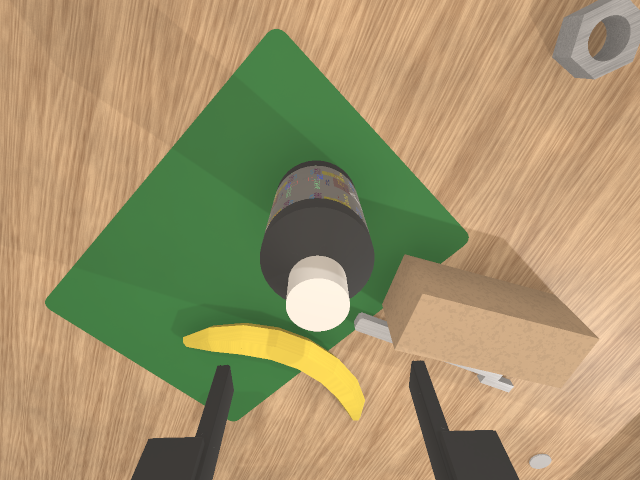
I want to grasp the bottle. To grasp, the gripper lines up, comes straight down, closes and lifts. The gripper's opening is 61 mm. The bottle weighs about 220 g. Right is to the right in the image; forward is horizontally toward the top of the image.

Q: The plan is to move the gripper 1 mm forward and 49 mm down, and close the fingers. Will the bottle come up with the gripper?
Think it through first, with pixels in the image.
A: Open fingertips: [252, 294] and [385, 291]
Their height above the table: 125 mm
Way in: clear.
The fingers overlap it by 10 mm from their tips.
Width at the pads: 27 mm
Once gripped, the pads press on it head-on.
Weight: about 220 g
Center of mass: [316, 230], 0 mm horizontally from the middle of where it's gripped
The pads can hold that.
Answer: Yes

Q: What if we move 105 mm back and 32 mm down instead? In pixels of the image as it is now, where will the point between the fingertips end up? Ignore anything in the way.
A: [319, 475]

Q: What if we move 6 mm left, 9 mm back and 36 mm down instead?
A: [306, 327]

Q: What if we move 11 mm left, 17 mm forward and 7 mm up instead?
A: [285, 349]

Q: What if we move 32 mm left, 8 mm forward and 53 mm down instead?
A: [250, 274]

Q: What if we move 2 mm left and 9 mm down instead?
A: [314, 356]

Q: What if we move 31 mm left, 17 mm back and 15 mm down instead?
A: [244, 377]

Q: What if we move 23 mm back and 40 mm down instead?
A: [319, 346]
